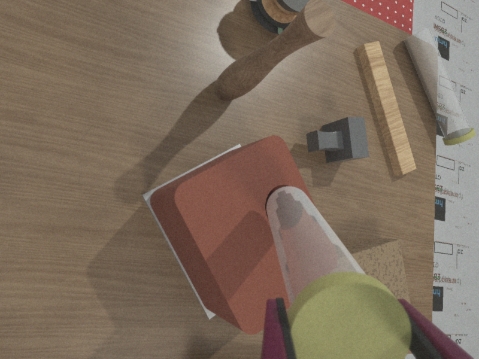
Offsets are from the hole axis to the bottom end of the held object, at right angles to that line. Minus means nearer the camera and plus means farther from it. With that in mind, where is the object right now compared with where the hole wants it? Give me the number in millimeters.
-8.4 mm
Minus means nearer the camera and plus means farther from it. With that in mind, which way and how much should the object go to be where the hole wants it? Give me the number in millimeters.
+8.4 mm
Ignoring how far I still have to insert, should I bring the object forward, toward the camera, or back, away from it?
I should bring it back.
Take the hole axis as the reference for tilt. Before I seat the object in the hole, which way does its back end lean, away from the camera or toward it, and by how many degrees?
Toward the camera, by 27 degrees.
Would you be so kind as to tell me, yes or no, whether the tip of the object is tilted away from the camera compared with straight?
Yes
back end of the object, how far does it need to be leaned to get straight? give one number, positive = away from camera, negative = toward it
+27°
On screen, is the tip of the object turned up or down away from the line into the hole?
up
